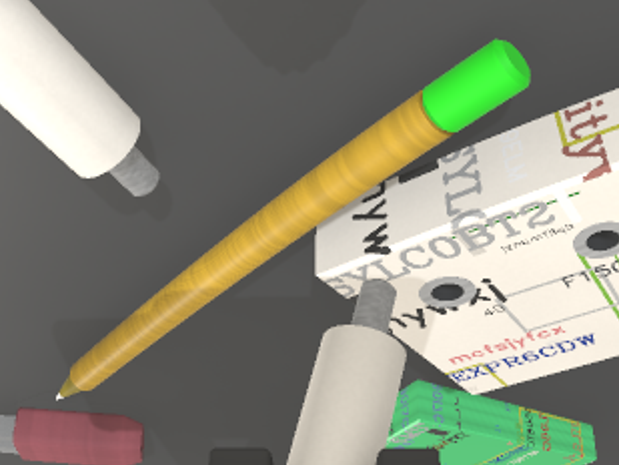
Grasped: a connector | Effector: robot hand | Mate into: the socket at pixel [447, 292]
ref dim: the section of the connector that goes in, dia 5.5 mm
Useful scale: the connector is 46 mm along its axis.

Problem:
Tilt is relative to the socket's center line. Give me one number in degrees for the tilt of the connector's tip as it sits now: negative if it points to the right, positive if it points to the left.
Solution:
-14°

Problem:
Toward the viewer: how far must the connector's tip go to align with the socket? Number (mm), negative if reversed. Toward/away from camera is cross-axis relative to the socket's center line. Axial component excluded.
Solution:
-14.9

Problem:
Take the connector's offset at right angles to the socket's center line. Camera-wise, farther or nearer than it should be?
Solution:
Nearer

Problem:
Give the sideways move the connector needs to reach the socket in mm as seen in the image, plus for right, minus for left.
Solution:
+10.9 mm

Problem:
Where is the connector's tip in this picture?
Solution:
(380, 285)

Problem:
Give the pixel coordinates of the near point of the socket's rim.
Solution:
(447, 283)

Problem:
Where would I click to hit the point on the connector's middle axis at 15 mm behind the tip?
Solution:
(358, 371)

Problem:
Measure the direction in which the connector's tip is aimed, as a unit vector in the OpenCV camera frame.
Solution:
[0.24, -0.90, 0.37]

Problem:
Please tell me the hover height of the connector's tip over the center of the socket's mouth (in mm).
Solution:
7.3 mm

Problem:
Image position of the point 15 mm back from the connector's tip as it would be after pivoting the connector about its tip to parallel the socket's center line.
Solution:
(383, 374)

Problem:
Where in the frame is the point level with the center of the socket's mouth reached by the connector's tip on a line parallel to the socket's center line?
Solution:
(378, 246)

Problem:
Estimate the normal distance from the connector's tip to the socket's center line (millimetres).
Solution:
18.4 mm
